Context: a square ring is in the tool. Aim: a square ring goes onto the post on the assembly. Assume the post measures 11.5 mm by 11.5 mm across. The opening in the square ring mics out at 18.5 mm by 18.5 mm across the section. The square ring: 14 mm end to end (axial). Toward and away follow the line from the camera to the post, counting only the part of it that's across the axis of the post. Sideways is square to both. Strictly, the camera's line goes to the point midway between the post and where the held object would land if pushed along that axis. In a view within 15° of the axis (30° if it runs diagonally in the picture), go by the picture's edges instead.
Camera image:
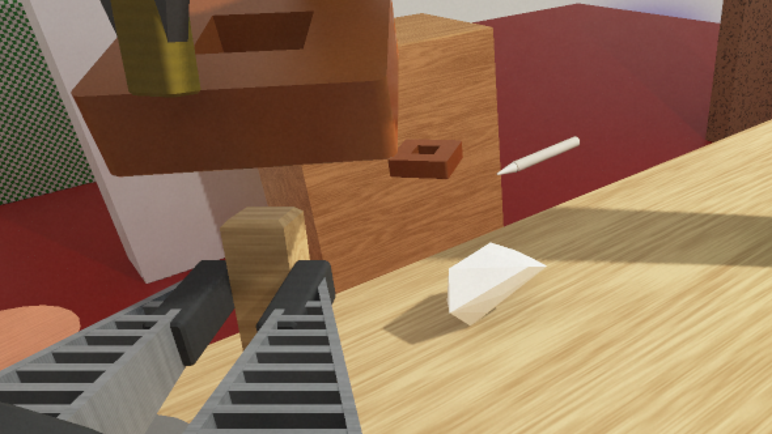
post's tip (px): [262, 213]
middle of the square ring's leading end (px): [275, 105]
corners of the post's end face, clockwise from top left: [227, 219], [247, 206], [294, 206], [278, 219]
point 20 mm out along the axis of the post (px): [244, 101]
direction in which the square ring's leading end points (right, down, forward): [0.00, 0.73, 0.68]
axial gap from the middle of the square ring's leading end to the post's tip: 18.2 mm
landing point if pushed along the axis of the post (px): [288, 198]
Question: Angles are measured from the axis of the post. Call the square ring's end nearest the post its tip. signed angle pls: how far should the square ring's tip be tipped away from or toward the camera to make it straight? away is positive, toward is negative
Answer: -18°
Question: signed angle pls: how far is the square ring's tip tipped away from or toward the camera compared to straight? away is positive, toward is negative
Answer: +18°
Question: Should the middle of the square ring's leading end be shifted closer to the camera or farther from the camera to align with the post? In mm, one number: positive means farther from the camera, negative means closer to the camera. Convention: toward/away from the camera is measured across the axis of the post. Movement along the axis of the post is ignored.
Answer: -9.8
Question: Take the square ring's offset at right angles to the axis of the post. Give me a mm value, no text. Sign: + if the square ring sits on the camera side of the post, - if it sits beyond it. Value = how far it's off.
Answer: -9.8
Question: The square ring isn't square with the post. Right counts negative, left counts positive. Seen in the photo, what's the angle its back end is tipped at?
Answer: 7°
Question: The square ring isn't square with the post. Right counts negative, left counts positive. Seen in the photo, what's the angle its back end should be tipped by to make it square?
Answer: -7°
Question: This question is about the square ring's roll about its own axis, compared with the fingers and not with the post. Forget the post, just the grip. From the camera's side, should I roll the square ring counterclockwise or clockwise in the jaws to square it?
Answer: clockwise
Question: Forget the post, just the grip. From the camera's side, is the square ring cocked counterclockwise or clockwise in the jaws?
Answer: counterclockwise
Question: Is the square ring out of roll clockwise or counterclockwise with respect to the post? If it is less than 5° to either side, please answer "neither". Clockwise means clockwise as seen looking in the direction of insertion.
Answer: counterclockwise
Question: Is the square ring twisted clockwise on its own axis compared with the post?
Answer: no
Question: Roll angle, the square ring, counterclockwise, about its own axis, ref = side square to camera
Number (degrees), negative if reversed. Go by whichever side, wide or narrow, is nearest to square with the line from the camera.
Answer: -14
